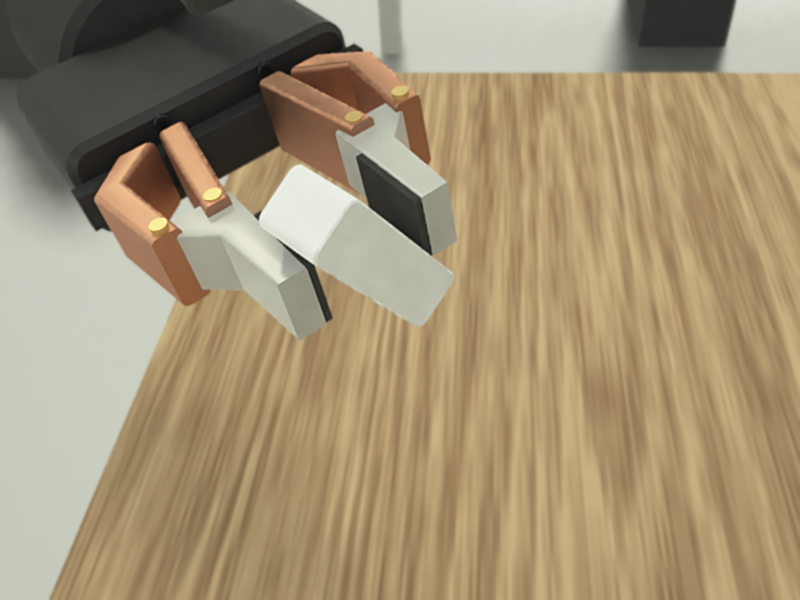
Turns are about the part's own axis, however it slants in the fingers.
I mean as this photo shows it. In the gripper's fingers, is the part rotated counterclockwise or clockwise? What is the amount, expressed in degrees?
Counterclockwise, 28 degrees
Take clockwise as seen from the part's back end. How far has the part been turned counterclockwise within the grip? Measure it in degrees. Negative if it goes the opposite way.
-28
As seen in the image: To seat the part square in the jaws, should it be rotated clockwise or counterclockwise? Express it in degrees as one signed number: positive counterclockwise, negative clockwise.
-28
